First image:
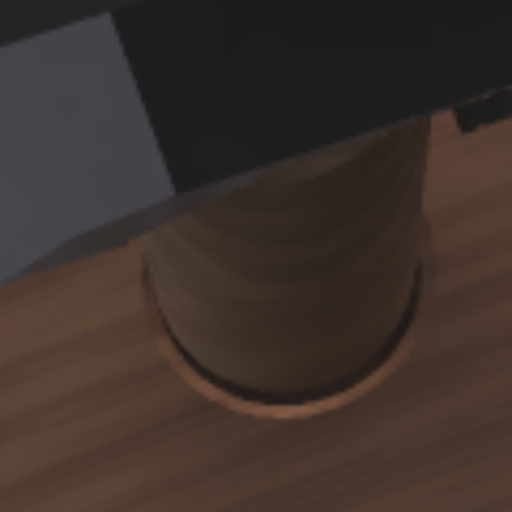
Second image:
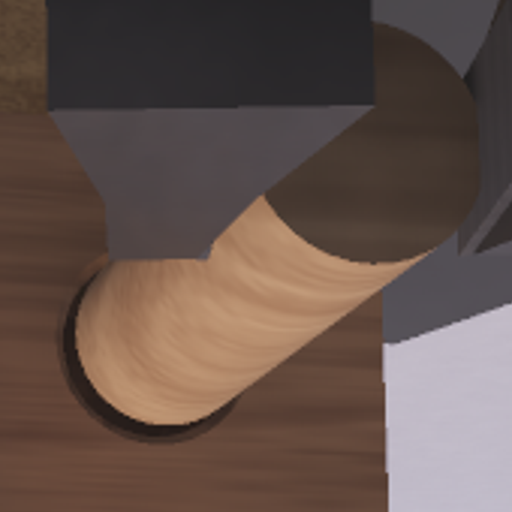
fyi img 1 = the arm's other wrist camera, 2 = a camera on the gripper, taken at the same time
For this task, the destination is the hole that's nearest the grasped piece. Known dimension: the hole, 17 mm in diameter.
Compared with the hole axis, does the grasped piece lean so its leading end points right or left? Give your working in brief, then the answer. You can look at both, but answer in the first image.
Leading end at [283, 265]
20 mm back along its center line: [275, 181]
If it were straight, that would be at [259, 187]
The difference has a component of 16.8 px right
At about 18.06 px/mm, that's 16.8 / 18.06 = 0.9 mm
Its tail end leans asin(0.9 / 20) = 3° that way, so its leading end points left
=> left

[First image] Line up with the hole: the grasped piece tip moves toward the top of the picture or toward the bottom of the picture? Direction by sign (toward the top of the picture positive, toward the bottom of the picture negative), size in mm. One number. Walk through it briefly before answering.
Leading end at [283, 265], hole at [286, 273]
Gap along the axis ≈ 2.6 mm
Pushed straight in, it lands at [286, 273]
Its miss has a component of 0.0 px toward the top of the picture
Scale that way ≈ 15.27 px/mm
Offset = 0.0 / 15.27 = 0.0 mm
=> 0.0
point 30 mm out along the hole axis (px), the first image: [248, 152]
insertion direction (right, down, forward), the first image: [0.25, 0.06, 0.97]
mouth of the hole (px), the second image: [155, 343]
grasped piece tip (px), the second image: [163, 336]
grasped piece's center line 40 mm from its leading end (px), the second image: [319, 187]
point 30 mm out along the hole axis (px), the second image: [277, 244]
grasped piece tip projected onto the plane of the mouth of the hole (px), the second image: [155, 343]

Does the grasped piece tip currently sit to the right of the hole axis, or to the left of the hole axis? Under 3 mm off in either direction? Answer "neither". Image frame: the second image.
neither
